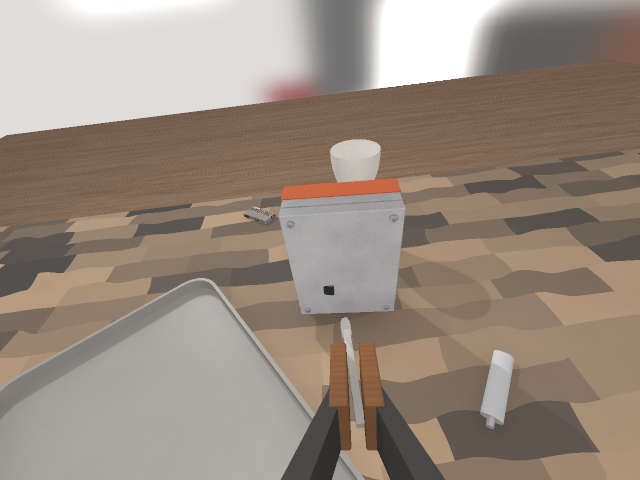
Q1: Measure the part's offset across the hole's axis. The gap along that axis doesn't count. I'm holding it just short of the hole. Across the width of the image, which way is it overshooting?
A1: To the right.
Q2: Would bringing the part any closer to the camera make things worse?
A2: Yes
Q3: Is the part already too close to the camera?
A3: Yes
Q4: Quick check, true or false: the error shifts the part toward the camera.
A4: True
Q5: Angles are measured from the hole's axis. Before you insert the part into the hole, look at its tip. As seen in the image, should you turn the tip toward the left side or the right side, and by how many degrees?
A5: The right side, 6 degrees
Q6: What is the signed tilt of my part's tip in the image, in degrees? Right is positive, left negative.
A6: -6°
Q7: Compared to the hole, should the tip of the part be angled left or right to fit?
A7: Right.
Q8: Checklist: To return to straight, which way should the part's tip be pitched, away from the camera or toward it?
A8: The tip should be pitched 7° away from the camera.
